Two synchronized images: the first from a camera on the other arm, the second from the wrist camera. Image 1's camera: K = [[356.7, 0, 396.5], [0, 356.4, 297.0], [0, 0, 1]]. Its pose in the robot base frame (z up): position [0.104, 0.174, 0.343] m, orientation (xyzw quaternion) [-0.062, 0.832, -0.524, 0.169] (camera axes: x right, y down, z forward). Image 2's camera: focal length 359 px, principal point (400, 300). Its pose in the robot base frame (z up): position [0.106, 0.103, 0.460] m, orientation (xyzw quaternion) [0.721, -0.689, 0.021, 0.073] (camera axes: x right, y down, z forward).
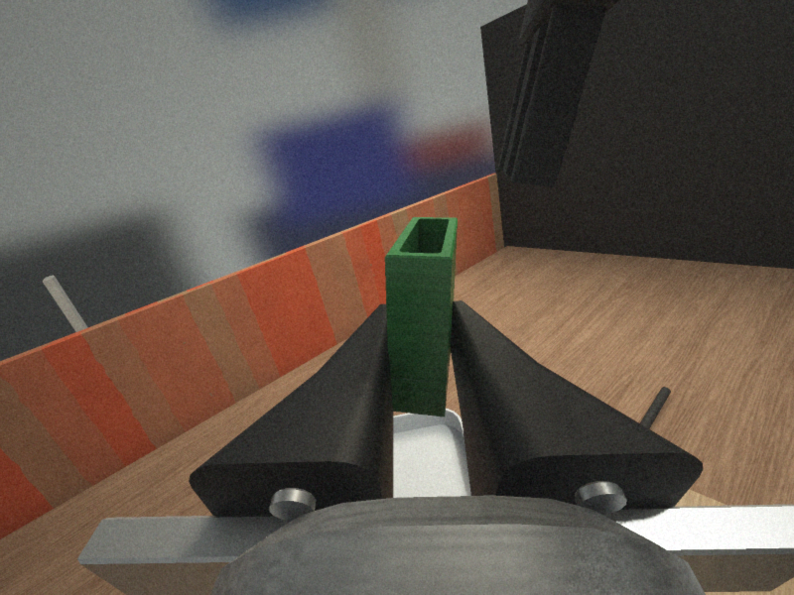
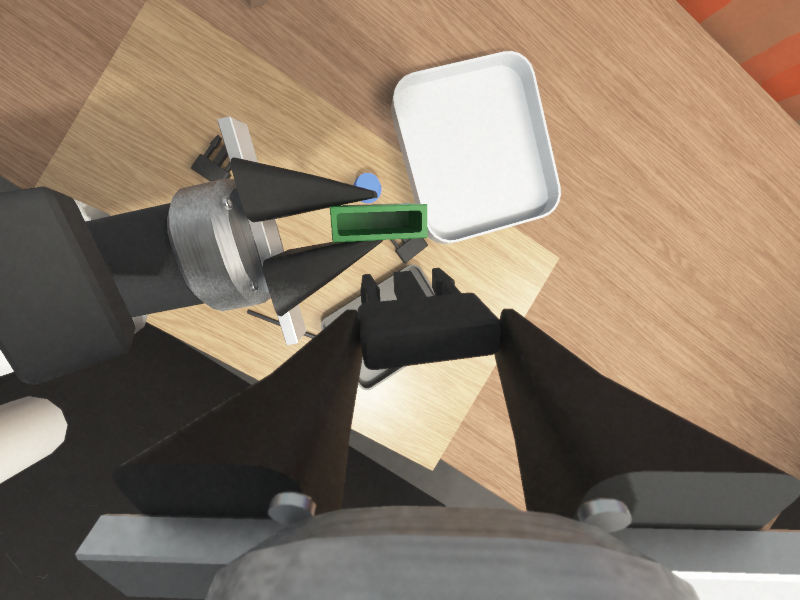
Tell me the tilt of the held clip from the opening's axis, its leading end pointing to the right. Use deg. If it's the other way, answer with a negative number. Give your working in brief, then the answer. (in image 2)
Leading end at (402, 281)
30 mm back along its center line: (420, 316)
If it were straight, that would be at (420, 303)
The difference has a component of 0.1 px to the right
At about 3.37 px/mm, that's 0.1 / 3.37 = 0.0 mm
Its tail end leans asin(0.0 / 30) = 0° that way
Answer: 0
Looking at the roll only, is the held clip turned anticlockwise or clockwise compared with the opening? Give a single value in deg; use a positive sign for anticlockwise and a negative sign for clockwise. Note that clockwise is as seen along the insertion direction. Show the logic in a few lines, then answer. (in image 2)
Across its leading end, its midline runs from (362, 284) to (440, 277)
Matched to the opening, that would run from (362, 283) to (440, 278)
So it's rolled about 2° anticlockwise
Answer: 2
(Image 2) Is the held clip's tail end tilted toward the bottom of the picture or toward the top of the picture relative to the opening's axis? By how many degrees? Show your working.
Leading end at (402, 281)
30 mm back along its center line: (420, 316)
If it were straight, that would be at (420, 303)
The difference has a component of 13.4 px toward the bottom of the picture
At about 3.29 px/mm, that's 13.4 / 3.29 = 4.1 mm
Its tail end leans asin(4.1 / 30) = 8° that way, so its leading end points toward the top of the picture
Answer: 8 deg down
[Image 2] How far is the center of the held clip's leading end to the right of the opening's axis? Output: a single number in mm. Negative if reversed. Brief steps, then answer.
Leading end at (402, 281), opening at (380, 223)
Gap along the axis ≈ 12.0 mm
Pushed straight in, it lands at (396, 274)
Its miss has a component of 16.0 px to the right
Scale that way ≈ 2.54 px/mm
Offset = 16.0 / 2.54 = 6.3 mm
Answer: 6.3
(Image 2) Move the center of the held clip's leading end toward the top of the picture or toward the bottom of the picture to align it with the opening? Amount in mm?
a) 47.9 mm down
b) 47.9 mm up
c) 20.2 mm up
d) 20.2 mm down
c
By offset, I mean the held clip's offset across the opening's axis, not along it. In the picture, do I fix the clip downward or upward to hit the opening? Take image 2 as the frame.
Fix it upward in the picture.
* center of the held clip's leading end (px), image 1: (521, 176)
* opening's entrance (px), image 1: (427, 232)
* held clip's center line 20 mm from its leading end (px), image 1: (547, 73)
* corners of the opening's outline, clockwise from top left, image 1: (419, 218), (449, 219), (441, 253), (398, 252)
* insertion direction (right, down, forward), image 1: [0.02, 0.91, 0.41]
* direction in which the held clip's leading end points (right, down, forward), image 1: [-0.11, 0.90, 0.43]
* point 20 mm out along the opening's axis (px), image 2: (387, 226)
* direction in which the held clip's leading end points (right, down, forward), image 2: [-0.17, -0.39, 0.90]
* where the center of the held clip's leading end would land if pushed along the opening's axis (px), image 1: (515, 229)
